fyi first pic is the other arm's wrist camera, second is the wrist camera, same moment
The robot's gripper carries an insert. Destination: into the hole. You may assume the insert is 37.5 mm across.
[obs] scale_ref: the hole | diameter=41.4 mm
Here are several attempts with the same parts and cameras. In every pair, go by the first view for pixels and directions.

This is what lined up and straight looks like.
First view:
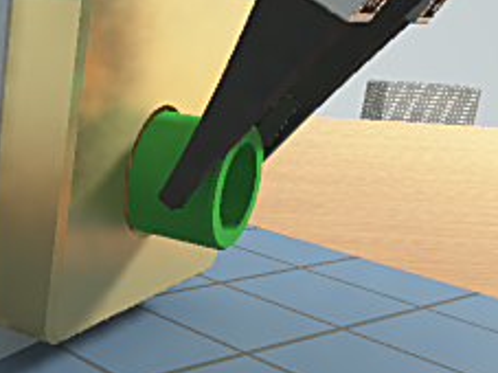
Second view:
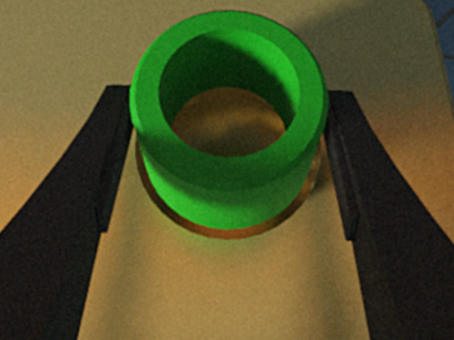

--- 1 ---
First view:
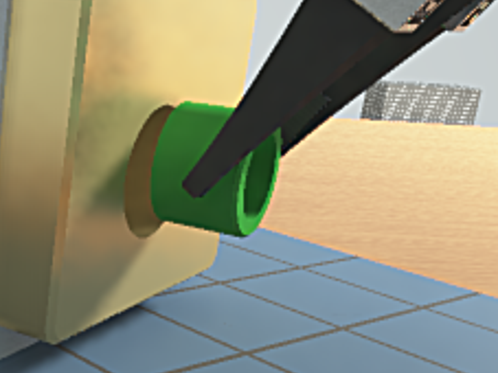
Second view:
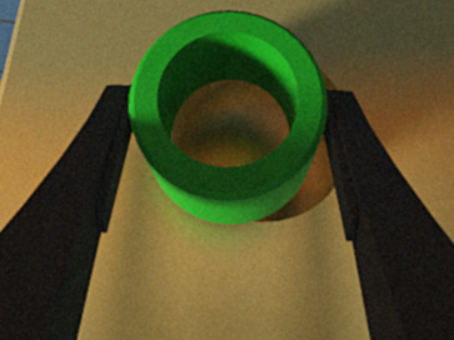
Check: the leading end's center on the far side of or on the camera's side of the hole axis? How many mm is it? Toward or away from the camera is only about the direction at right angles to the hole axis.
Far side, 6.4 mm
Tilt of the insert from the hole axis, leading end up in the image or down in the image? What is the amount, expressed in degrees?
0°
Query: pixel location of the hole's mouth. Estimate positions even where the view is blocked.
(156, 172)
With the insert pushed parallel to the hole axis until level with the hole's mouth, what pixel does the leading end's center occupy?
(167, 160)

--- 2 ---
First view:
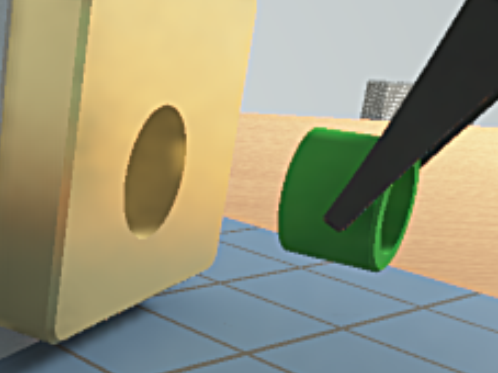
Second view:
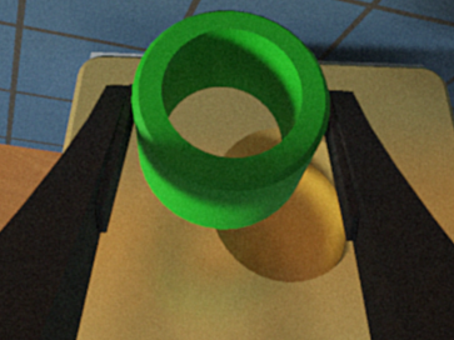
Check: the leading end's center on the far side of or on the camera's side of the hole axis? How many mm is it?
Far side, 17.9 mm
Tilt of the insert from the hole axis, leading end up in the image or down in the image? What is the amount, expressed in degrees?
Up, 1°
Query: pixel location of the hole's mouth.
(156, 172)
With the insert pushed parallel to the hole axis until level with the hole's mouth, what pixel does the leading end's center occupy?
(181, 167)

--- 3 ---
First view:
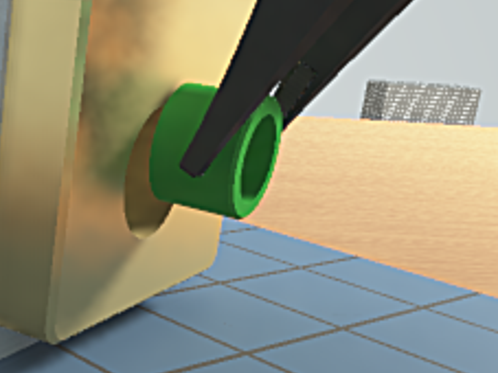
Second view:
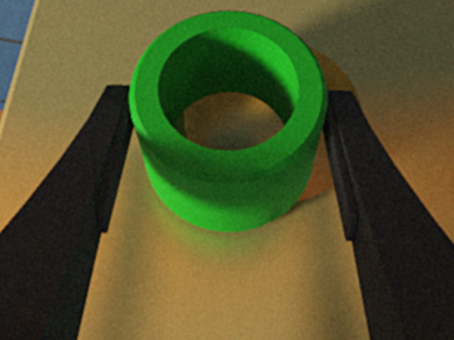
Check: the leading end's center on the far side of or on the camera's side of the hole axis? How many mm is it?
Far side, 8.4 mm
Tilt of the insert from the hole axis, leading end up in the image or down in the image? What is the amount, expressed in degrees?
Up, 2°
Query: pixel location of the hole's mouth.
(156, 172)
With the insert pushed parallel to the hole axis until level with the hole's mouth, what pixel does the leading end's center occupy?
(174, 142)

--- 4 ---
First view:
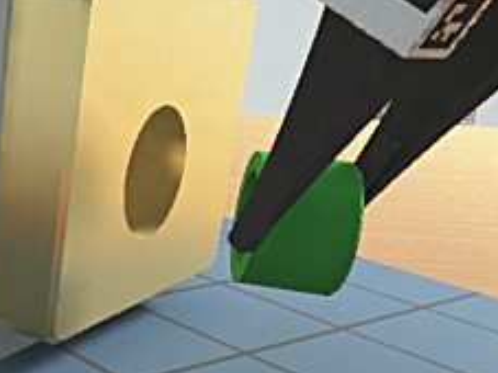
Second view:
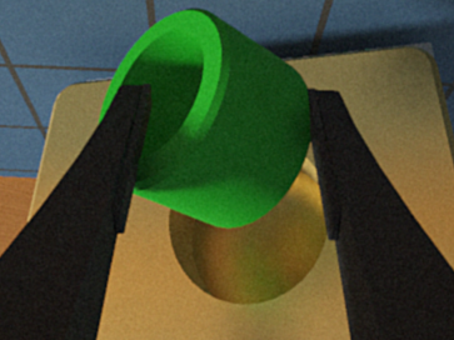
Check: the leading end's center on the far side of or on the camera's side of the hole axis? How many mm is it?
Camera's side, 5.0 mm
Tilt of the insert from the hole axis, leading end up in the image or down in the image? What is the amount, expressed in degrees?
Down, 4°
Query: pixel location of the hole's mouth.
(156, 172)
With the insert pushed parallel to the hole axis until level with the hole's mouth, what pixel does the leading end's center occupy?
(144, 195)

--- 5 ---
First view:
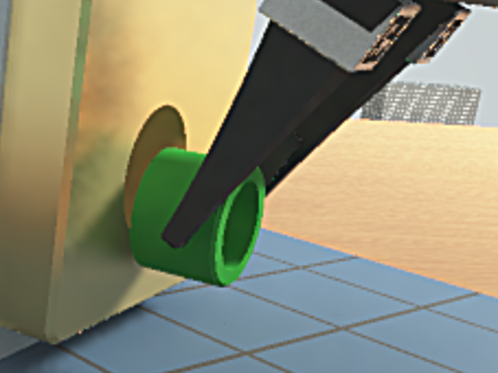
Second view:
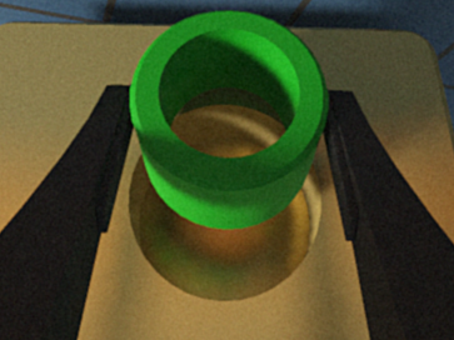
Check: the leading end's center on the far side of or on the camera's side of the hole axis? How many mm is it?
Far side, 1.8 mm
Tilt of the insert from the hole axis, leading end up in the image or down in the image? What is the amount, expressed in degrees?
0°
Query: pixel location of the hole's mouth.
(156, 172)
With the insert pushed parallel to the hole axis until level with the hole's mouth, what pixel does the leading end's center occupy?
(151, 206)
